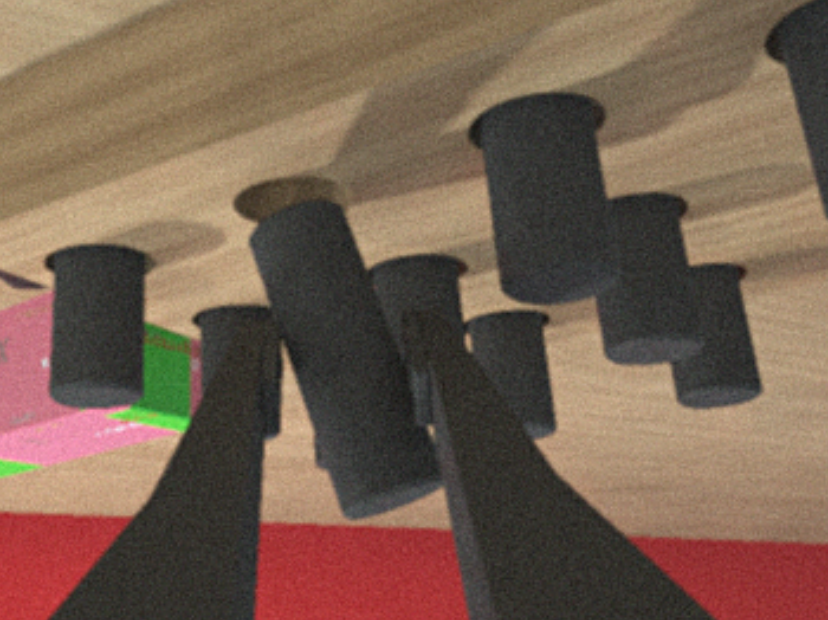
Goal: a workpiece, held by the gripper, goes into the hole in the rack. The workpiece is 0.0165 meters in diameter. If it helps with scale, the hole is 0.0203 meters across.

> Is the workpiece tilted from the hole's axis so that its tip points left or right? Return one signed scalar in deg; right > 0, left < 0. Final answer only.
-16
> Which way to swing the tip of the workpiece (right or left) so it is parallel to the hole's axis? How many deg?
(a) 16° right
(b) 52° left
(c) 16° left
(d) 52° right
a
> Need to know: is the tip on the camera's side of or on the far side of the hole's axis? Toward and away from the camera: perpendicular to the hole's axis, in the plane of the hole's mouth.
Camera's side
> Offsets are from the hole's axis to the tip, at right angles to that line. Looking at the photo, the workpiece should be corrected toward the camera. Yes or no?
No
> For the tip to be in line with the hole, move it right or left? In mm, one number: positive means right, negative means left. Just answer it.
0
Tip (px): (294, 222)
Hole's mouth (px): (294, 202)
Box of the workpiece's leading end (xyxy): [251, 199, 337, 245]
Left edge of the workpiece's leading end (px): (251, 236)
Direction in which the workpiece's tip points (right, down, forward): [-0.33, -0.86, 0.39]
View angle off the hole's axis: 66°
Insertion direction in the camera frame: [-0.05, -0.91, 0.41]
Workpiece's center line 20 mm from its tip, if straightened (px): (300, 341)
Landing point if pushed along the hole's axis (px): (293, 199)
